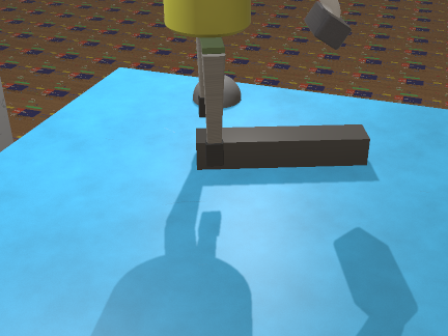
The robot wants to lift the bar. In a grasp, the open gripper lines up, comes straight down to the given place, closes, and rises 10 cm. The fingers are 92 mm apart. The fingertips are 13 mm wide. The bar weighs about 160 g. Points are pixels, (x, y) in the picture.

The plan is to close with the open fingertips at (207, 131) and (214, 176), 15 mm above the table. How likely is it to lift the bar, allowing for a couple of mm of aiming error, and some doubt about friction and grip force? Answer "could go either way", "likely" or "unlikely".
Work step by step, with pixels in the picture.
Way in: clear.
The fingers overlap it by 15 mm from their tips.
Width at the pads: 32 mm
Once gripped, the pads press on it head-on.
Weight: about 160 g
Center of mass: (281, 146), 73 mm horizontally from the middle of where it's gripped
The pads can hold that.
Answer: likely
